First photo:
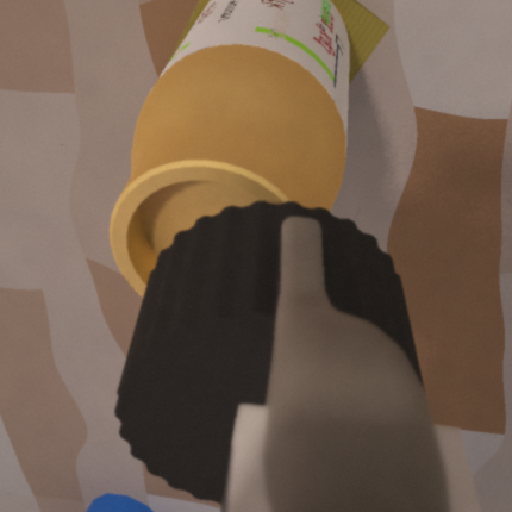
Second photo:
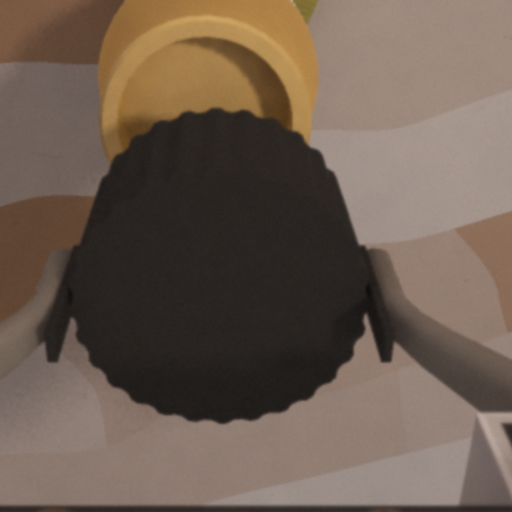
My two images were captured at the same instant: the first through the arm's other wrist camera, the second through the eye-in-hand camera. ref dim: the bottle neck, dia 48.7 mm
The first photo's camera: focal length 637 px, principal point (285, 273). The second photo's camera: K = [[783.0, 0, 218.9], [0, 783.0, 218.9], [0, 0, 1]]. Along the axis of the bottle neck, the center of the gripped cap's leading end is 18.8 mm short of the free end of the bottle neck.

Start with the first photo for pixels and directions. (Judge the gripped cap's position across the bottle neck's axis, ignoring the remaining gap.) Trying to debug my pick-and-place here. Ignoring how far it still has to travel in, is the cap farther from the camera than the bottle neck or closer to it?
Closer
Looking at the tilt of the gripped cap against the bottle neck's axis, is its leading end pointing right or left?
Left
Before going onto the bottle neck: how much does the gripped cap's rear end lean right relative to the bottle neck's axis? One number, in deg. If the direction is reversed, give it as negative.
4.8
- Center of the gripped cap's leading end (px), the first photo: (275, 309)
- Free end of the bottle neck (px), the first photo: (209, 254)
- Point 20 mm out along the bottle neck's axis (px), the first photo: (192, 309)
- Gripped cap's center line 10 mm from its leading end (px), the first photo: (274, 342)
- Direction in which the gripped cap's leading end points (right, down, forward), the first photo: [0.01, -0.62, 0.78]
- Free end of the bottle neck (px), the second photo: (205, 125)
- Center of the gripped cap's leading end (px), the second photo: (219, 227)
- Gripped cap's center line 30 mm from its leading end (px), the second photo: (219, 305)
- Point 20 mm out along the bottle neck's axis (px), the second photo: (203, 152)
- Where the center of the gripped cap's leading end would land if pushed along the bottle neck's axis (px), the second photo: (219, 196)
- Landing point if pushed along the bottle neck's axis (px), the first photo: (283, 256)
